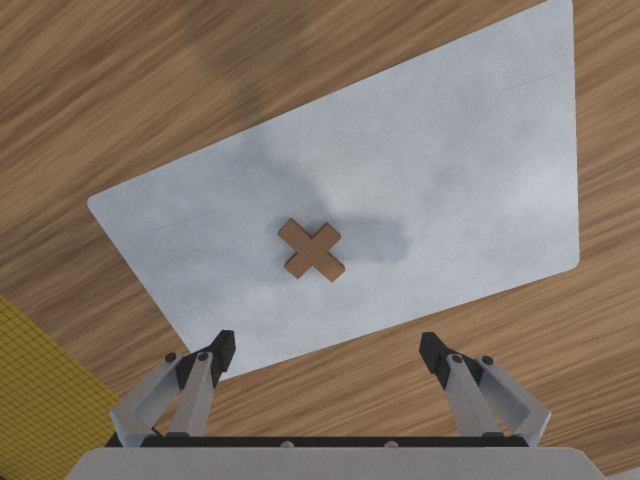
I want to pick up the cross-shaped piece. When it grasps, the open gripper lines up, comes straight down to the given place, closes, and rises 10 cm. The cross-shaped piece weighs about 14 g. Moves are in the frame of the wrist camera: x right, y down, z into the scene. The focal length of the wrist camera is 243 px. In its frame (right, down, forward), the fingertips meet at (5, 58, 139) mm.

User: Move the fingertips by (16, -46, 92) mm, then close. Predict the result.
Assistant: It's held firmly, and lifts cleanly.

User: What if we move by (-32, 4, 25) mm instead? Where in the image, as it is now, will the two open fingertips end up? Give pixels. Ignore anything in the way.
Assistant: (201, 330) and (358, 332)

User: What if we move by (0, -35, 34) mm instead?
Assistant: (252, 270) and (400, 273)

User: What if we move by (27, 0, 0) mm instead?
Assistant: (282, 339) and (466, 341)

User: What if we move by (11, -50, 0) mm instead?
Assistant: (254, 251) and (438, 254)
